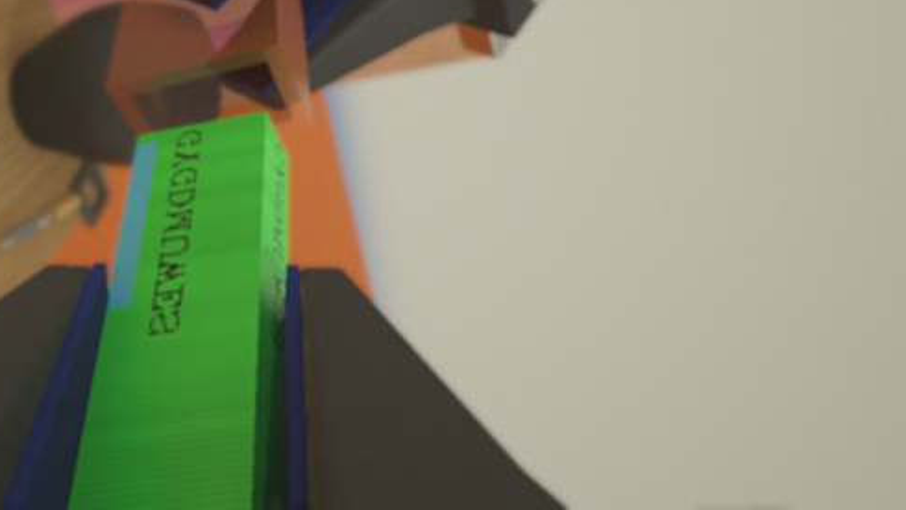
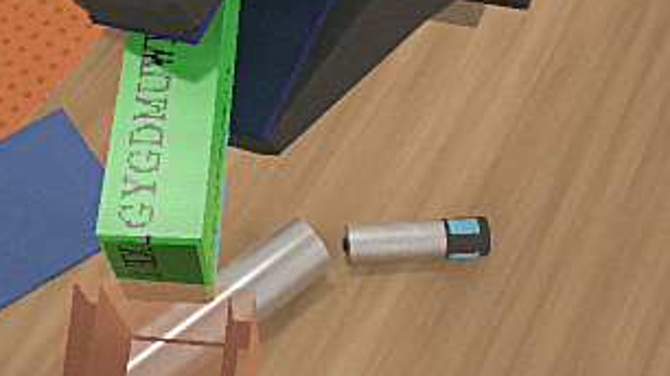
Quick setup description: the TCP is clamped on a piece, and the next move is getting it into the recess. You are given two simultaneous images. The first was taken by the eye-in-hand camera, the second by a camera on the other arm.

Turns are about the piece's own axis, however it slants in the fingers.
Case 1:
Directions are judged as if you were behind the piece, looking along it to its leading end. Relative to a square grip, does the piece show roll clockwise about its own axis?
no
